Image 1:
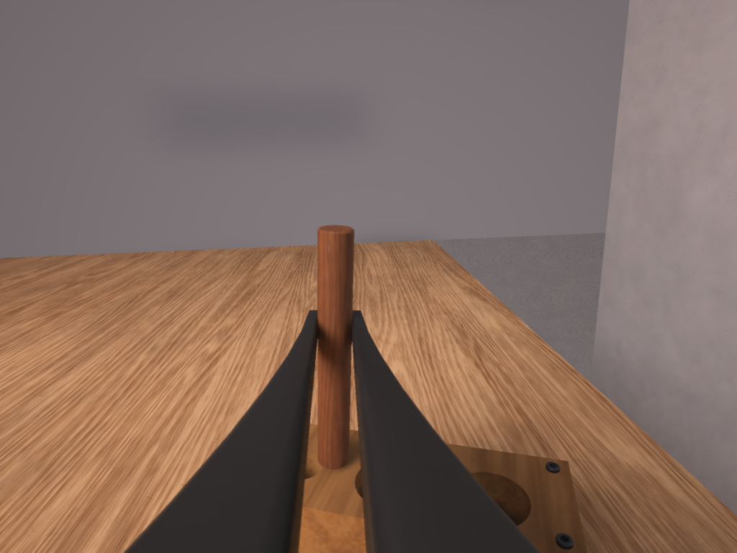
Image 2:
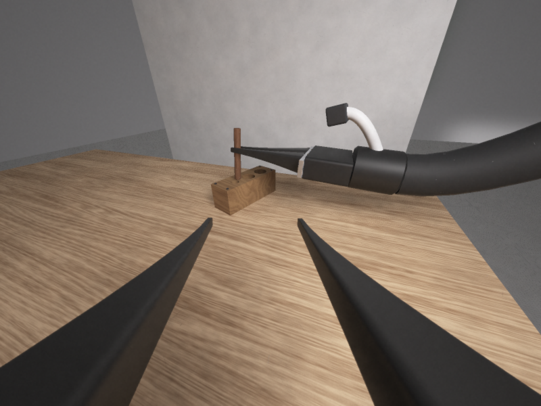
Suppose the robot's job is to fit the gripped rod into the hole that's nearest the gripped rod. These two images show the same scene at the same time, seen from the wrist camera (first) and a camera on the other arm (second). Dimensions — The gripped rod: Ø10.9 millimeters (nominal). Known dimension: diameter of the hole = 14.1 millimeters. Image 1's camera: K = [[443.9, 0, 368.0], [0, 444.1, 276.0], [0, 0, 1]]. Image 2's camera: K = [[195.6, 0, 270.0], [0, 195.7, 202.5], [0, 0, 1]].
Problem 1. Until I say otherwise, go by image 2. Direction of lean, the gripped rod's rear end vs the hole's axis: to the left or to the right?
right

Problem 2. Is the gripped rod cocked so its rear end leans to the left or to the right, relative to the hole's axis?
right

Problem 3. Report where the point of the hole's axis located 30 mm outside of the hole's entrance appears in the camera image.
[233, 164]

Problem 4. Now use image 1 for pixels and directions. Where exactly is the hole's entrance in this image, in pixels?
[303, 465]

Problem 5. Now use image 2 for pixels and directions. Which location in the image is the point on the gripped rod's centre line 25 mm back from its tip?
[237, 164]

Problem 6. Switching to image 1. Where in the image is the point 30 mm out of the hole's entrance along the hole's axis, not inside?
[296, 388]

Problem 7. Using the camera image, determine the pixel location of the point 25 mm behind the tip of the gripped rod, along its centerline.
[334, 397]

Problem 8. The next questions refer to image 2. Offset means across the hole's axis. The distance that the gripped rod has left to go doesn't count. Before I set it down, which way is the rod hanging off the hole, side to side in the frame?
Right

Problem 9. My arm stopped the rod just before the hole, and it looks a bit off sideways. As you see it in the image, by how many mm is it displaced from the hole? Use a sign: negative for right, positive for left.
-5.5 mm

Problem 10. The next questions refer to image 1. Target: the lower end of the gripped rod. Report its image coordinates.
[333, 459]

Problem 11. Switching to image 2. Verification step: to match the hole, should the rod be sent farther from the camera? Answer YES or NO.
NO

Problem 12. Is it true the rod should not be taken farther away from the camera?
Yes

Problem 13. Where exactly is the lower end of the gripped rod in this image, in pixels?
[237, 178]

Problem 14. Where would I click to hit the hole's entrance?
[234, 181]

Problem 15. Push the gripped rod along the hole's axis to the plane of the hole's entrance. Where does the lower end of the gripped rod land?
[237, 179]

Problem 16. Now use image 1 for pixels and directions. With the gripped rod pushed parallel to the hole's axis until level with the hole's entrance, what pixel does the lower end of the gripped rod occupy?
[333, 463]

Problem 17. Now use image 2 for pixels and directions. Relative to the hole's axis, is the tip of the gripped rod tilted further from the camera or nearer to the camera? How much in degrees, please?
1 degree nearer

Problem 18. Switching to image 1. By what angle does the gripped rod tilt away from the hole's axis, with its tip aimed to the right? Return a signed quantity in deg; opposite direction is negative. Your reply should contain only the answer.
-3
